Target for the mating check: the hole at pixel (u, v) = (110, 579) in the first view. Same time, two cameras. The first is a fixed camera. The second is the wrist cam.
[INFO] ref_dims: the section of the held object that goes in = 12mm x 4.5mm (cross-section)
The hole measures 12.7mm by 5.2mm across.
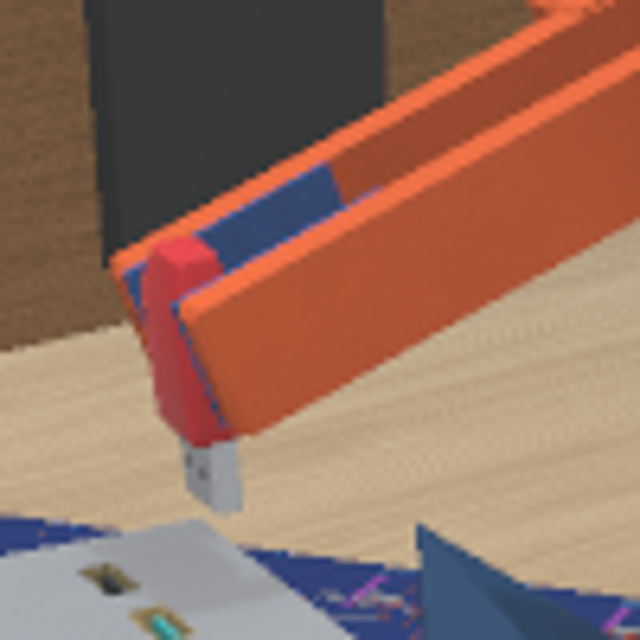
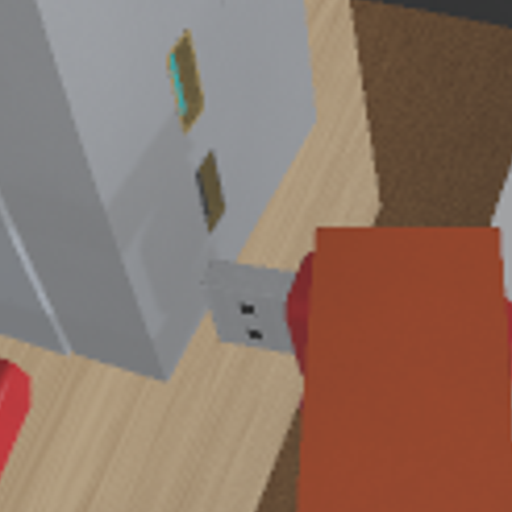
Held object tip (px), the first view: (215,499)
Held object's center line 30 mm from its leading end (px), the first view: (190,308)
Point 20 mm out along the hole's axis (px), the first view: (100,450)
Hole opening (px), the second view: (210,192)
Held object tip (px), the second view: (215,301)
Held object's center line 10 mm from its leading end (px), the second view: (288,313)
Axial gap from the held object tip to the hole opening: 9.1 mm
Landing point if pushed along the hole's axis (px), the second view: (153,284)
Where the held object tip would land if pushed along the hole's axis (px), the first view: (219,558)
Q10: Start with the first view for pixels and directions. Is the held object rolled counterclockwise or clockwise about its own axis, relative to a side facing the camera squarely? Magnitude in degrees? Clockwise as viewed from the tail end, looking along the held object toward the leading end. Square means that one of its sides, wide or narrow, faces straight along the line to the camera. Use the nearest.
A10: Unclear from this view: probably between 3.0 degrees clockwise and 34.0 degrees counterclockwise. I'd look again from closer, or from another side.
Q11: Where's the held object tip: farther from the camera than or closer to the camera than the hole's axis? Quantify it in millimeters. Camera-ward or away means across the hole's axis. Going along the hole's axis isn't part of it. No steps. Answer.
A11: Farther, 6.0 mm
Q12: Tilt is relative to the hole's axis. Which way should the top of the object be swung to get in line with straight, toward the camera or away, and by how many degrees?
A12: Away from the camera, 4.3°
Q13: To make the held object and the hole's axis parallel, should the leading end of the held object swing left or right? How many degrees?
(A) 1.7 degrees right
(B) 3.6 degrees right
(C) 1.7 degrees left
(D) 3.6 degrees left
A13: D
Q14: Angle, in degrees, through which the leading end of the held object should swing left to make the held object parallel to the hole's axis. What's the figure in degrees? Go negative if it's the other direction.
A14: 3.6
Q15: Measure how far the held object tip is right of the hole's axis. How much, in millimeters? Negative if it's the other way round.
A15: 16.4
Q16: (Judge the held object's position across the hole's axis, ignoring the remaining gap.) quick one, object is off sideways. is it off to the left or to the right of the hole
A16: to the right
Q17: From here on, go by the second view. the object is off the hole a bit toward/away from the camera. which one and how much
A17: toward, 10.3 mm
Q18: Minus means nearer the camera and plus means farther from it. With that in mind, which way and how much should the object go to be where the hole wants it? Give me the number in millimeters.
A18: +10.3 mm
